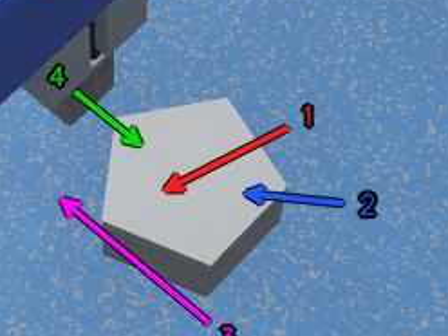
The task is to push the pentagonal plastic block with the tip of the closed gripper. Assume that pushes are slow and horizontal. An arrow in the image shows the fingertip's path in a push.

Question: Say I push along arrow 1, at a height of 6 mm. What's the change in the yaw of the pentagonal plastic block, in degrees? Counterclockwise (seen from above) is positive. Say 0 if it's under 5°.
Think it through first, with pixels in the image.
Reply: The push goes from [286, 128] to [166, 189].
In the image, it goes mostly left.
The center of mass is at [187, 194]. Projected to the push's height, it's at [186, 203].
The push's line passes above the center of mass.
Pushing left, above the center of mass, turns it counterclockwise.
Answer: 29
